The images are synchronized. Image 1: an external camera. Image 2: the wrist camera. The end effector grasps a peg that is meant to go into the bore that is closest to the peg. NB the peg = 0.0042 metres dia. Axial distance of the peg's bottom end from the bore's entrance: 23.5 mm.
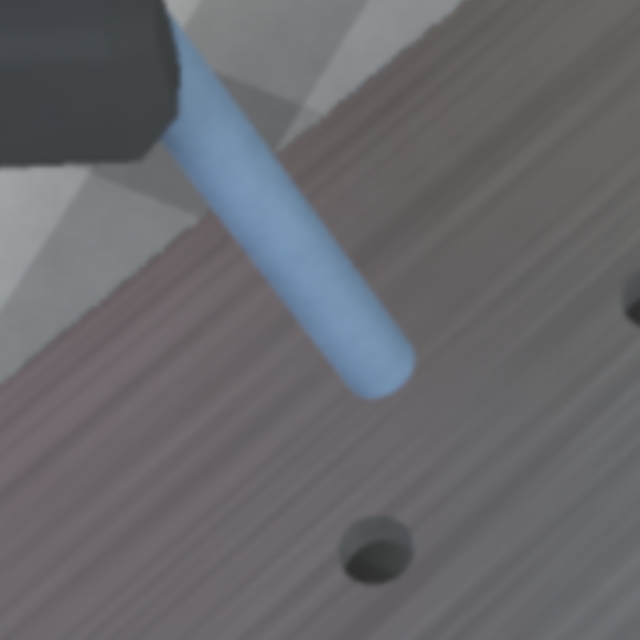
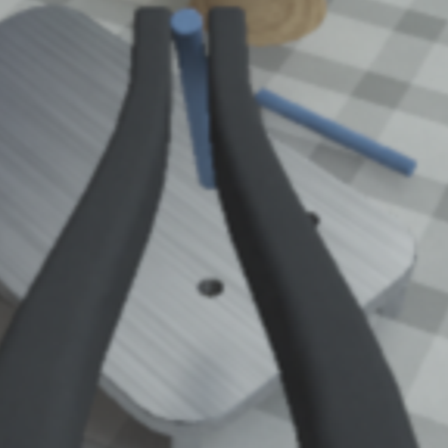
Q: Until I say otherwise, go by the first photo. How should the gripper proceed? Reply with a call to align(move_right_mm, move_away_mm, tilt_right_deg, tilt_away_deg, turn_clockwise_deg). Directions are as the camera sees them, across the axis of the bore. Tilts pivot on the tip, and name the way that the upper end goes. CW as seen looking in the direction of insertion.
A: align(-2.6, 0.3, 16, -9, 0)
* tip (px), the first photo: (381, 368)
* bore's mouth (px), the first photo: (375, 549)
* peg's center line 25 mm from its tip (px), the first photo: (193, 114)
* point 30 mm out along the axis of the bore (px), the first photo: (322, 317)
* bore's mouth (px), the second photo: (210, 287)
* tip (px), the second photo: (210, 179)
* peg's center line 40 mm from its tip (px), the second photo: (187, 30)
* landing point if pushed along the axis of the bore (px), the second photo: (209, 276)
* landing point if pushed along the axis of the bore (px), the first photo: (417, 545)

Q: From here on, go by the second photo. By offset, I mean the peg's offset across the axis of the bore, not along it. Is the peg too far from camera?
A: Yes

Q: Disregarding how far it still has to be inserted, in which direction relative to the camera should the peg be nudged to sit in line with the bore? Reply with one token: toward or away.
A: toward
